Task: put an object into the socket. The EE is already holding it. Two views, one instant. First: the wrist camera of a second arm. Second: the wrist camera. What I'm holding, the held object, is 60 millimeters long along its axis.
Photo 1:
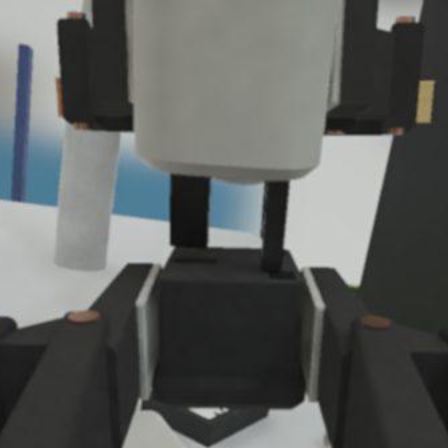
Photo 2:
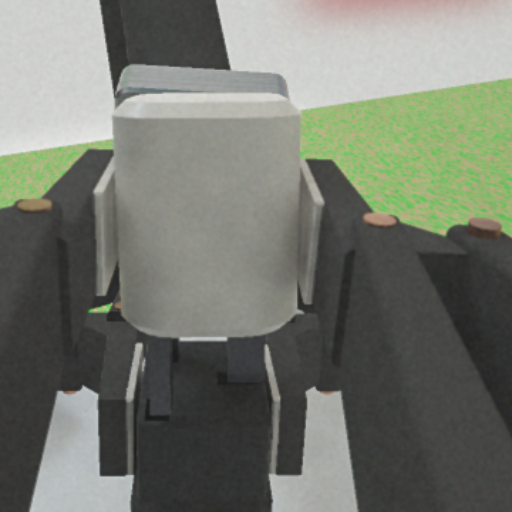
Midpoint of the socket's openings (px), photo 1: (231, 261)
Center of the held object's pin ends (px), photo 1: (224, 248)
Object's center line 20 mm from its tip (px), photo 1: (229, 150)
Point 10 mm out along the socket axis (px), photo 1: (232, 212)
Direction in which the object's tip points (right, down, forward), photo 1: [-0.07, 0.91, 0.41]
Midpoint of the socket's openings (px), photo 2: (203, 378)
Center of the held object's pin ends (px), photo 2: (210, 380)
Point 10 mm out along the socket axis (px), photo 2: (204, 338)
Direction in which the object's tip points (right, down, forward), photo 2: [0.01, 0.97, 0.23]
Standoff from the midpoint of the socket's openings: 2.0 mm
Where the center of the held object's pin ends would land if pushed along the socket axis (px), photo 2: (210, 388)
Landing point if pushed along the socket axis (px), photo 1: (224, 257)
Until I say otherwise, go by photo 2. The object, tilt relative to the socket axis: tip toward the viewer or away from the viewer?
Toward
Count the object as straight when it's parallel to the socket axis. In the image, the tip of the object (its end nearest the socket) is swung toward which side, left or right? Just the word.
right
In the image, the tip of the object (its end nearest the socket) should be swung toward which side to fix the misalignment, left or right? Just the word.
left
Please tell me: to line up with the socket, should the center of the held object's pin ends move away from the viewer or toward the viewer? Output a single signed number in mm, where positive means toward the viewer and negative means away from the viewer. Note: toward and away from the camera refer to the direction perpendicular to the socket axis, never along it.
-3.7
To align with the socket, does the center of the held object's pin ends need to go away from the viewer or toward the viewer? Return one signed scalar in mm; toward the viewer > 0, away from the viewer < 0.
-3.7
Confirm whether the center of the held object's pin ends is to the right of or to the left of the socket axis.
Right
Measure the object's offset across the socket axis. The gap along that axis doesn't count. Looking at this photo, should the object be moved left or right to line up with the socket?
It should be moved left.
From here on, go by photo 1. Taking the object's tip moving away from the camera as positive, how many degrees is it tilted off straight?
6.2°
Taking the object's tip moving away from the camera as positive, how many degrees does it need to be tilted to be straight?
-6.2°
